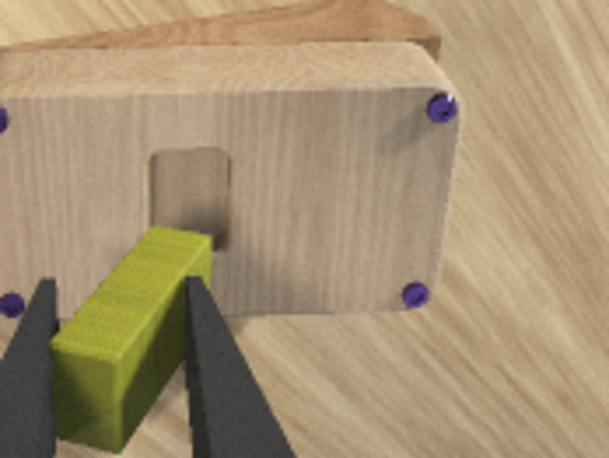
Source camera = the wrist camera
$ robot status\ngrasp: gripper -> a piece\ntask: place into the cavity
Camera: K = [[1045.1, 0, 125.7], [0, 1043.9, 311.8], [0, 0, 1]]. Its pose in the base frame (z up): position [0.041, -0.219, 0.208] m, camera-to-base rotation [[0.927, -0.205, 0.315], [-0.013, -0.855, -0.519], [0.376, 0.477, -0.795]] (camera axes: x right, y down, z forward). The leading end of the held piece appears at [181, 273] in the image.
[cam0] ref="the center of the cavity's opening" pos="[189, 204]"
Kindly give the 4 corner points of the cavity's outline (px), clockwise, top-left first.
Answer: [147, 152], [231, 150], [228, 253], [149, 255]
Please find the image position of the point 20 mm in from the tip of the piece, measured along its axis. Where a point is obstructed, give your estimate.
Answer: [136, 331]
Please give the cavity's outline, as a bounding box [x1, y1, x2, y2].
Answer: [147, 150, 231, 255]
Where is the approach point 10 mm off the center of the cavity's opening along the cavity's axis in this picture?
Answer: [192, 227]
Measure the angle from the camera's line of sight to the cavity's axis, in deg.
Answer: 26
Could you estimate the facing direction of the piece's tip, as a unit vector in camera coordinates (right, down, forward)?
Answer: [0.39, -0.49, 0.78]
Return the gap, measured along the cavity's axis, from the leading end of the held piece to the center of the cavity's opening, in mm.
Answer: 32.3
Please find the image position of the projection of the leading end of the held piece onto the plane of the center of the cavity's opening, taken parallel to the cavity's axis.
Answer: [172, 192]
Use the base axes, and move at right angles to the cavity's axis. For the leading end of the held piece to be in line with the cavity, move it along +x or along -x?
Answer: +x
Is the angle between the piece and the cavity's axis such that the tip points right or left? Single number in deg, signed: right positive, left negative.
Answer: 24
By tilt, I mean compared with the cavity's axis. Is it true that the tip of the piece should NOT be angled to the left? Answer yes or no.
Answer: no
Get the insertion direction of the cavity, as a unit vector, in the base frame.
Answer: [0.36, 0.00, -0.93]
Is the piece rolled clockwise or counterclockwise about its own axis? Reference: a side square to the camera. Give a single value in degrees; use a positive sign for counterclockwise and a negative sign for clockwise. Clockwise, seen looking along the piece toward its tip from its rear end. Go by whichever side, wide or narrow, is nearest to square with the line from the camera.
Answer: 31
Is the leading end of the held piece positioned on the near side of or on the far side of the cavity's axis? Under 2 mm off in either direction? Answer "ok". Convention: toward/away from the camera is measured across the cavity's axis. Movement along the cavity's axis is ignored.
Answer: Near side
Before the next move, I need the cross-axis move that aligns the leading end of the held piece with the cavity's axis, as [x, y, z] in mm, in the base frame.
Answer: [3.2, -2.6, 1.2]
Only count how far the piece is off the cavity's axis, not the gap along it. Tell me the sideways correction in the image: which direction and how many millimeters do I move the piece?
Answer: Right, 3.0 mm
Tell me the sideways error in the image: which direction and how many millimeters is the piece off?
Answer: Left, 3.0 mm
